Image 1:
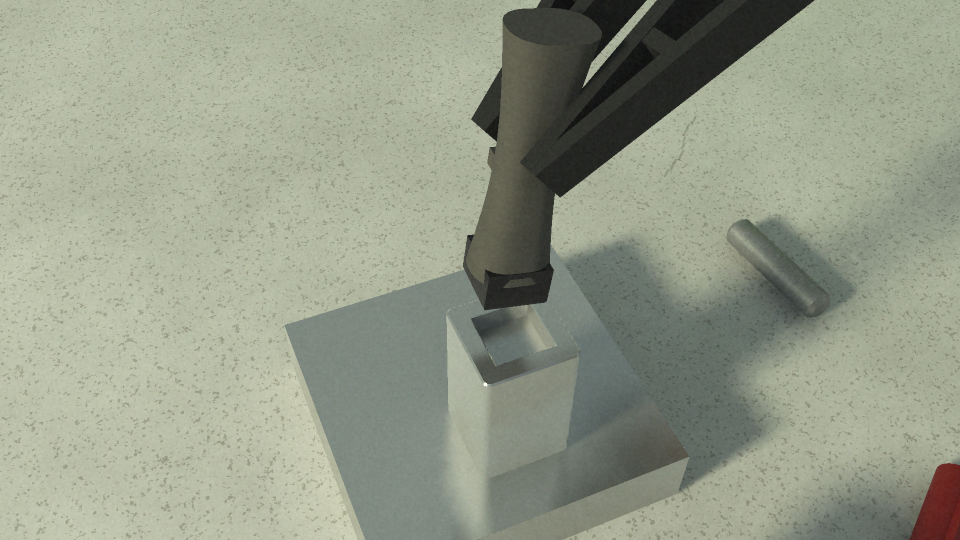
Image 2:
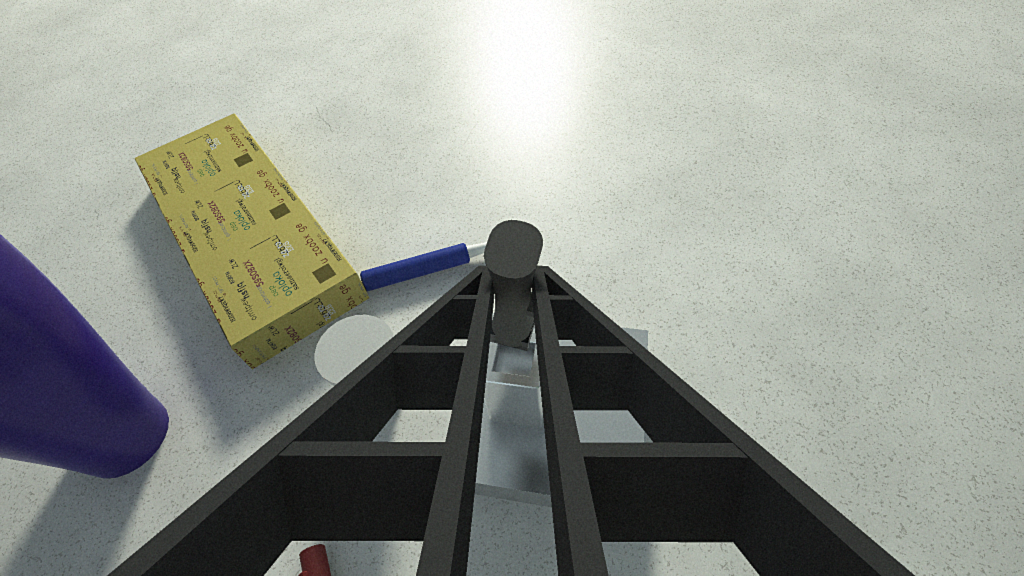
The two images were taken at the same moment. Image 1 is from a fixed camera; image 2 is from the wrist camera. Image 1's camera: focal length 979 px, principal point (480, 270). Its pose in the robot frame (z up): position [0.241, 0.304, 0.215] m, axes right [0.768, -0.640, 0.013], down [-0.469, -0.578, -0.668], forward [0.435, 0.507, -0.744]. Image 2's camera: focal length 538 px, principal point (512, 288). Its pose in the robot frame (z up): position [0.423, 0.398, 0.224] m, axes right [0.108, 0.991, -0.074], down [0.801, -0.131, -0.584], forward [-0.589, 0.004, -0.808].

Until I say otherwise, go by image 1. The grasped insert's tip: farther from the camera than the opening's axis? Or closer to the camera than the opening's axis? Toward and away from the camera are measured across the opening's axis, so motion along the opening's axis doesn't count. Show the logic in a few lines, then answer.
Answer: Image 1: leading end at (503, 286), opening at (512, 331)
Image 2: leading end at (513, 329), opening at (514, 356)
Let g be the gap along the axis, d the offset away from image 1's camera, and s the offset to the right in image 1
s ≈ -2.3 mm
In image 1 it looks 8.8 mm out along the axis: 0.62 g + 0.78 d + 0.01 s = 8.8
In image 2 it looks 9.1 mm out along the axis: 0.48 g - 0.61 d - 0.63 s = 9.1
Solving: g = 15.1 mm, d = -0.7 mm
Answer: closer
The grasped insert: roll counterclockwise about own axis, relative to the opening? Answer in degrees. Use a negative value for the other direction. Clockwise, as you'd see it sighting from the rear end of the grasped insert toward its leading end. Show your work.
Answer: Across its leading end, its midline runs from (474, 289) to (532, 282)
Matched to the opening, that would run from (475, 291) to (531, 280)
So it's rolled about 5° clockwise
Answer: -5
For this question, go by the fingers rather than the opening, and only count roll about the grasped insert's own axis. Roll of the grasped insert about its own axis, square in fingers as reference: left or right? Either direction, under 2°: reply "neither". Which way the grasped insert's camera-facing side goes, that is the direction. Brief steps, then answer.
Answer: Across its leading end, its midline runs from (474, 289) to (532, 282)
Square in the fingers, that would run from (477, 294) to (529, 277)
So it's rolled about 15° left
Answer: left
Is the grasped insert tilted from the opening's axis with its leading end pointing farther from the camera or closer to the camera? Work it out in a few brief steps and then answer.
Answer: Leading end at (503, 286)
50 mm back along its center line: (546, 55)
If it were straight, that would be at (513, 80)
The difference has a component of 31.4 px farther from the camera
At about 3.71 px/mm, that's 31.4 / 3.71 = 8.5 mm
Its rear end leans asin(8.5 / 50) = 10° that way, so its leading end points closer to the camera
Answer: closer
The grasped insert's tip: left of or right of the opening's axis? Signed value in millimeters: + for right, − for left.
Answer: -2.3
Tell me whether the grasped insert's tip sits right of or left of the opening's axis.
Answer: left
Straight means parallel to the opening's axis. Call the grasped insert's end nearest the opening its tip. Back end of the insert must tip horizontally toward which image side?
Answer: Left
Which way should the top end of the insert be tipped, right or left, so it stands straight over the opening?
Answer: It should be tipped left.
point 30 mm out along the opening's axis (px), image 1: (518, 231)
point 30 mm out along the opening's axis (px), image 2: (507, 310)
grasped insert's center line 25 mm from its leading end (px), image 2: (513, 298)
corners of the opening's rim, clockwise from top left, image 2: (499, 338), (535, 342), (529, 375), (491, 370)
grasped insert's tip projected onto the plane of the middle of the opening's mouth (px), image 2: (516, 350)
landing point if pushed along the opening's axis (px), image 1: (501, 333)
